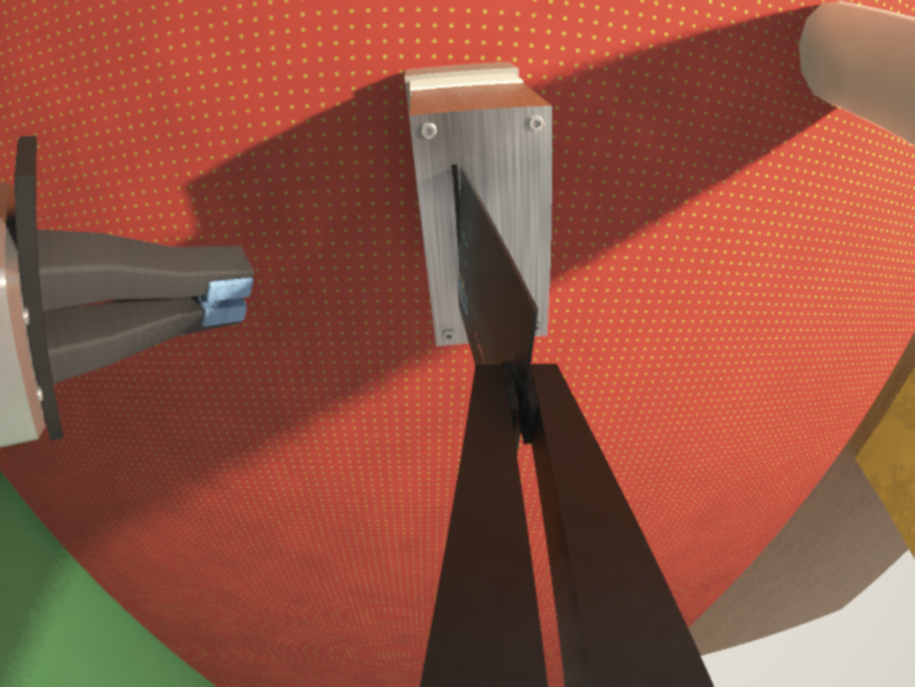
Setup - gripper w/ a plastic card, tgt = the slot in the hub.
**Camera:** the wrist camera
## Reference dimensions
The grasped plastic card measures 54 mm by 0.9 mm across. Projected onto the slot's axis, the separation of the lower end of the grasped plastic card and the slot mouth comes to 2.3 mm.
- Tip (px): (460, 239)
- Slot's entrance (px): (460, 237)
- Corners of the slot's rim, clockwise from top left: (451, 165), (457, 165), (467, 301), (462, 301)
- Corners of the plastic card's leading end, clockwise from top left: (460, 170), (463, 170), (460, 300), (457, 301)
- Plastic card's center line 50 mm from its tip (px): (489, 320)
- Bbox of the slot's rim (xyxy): [451, 165, 467, 301]
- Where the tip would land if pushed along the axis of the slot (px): (459, 236)
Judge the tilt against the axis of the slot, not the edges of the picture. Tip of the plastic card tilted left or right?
Left
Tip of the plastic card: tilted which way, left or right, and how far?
5° to the left
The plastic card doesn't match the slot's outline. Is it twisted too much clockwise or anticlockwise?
clockwise
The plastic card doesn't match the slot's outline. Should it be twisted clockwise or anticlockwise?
anticlockwise
